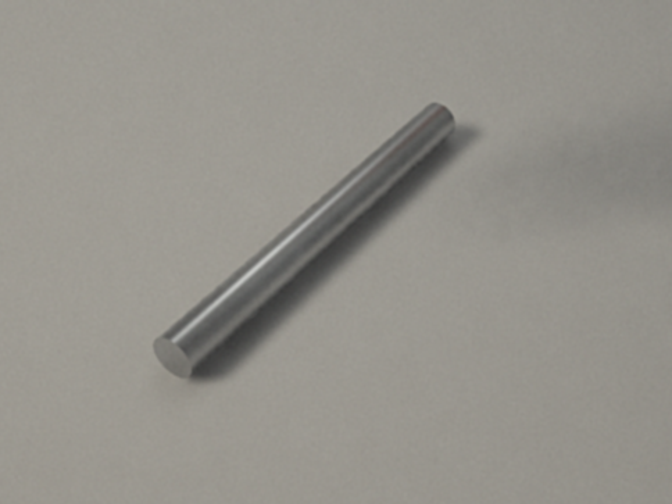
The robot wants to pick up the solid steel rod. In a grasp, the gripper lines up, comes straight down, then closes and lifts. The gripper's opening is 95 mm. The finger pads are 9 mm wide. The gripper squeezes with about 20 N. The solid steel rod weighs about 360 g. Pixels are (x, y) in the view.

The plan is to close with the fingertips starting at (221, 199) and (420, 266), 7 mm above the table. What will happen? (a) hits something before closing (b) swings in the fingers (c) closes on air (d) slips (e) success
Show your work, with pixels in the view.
Way in: clear.
The fingers overlap it by 11 mm from their tips.
Width at the pads: 17 mm
Once gripped, the pads press on it about 5° from head-on.
Weight: about 360 g
Center of mass: (324, 222), 4 mm horizontally from the middle of where it's gripped
The pads can hold that.
Answer: e
